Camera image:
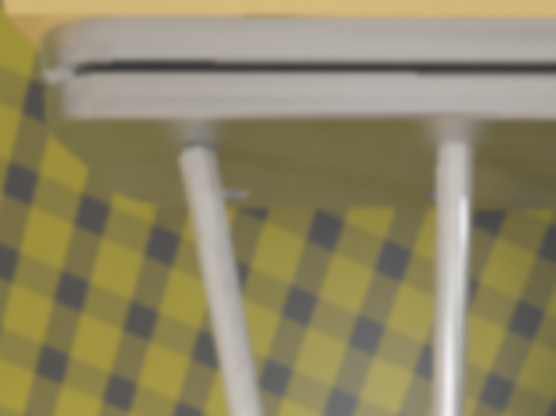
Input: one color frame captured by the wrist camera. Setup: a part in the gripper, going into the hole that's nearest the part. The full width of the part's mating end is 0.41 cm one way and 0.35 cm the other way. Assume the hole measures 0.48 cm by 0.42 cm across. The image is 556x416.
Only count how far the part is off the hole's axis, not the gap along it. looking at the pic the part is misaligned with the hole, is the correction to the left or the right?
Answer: to the right

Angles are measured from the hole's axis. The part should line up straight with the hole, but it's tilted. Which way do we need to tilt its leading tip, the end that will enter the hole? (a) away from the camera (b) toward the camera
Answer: b

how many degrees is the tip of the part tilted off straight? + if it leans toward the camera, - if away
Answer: -13.6°

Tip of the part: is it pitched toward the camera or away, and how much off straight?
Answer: Away, 13.6°

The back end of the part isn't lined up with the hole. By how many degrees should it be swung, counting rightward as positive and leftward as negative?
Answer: -9.0°

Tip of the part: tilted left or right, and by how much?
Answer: Left by 9.0°
